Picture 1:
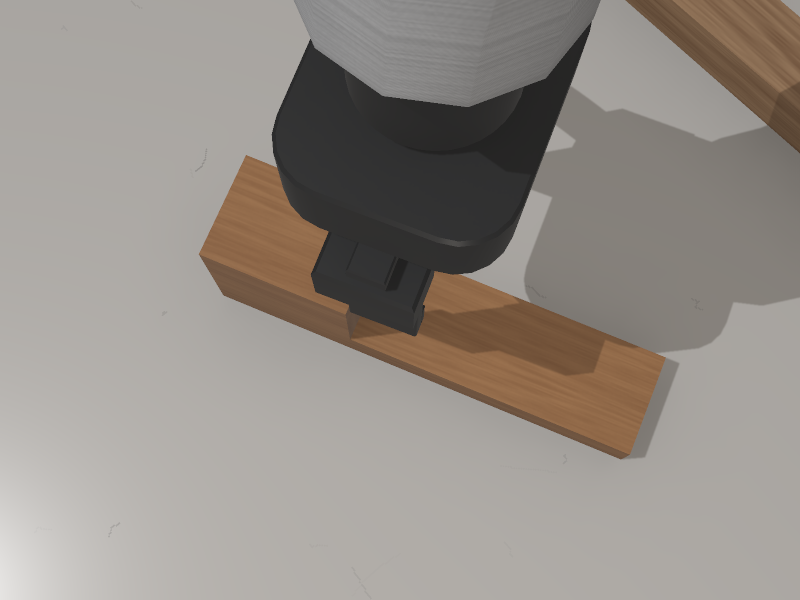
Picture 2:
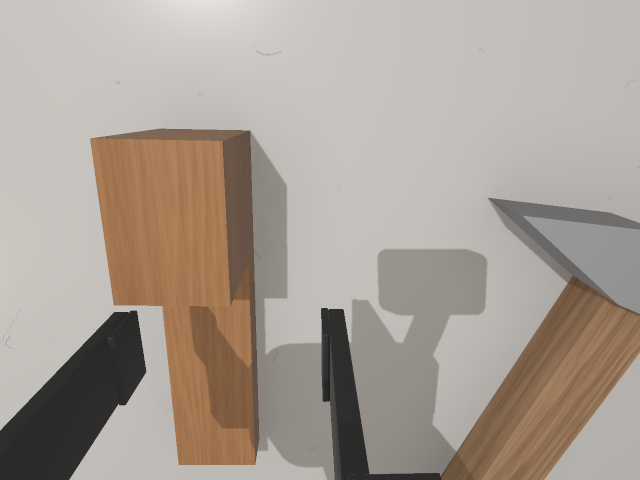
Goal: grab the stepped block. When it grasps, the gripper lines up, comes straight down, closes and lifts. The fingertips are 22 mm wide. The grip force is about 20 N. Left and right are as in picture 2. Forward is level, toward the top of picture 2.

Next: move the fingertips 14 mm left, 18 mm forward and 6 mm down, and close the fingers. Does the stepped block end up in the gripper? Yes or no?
Yes

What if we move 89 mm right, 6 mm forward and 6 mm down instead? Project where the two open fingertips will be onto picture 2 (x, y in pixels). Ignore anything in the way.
(417, 311) and (587, 309)

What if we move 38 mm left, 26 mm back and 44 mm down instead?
(101, 340) and (233, 338)

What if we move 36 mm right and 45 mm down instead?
(269, 283) and (404, 281)

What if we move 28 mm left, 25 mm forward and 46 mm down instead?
(109, 226) and (250, 224)
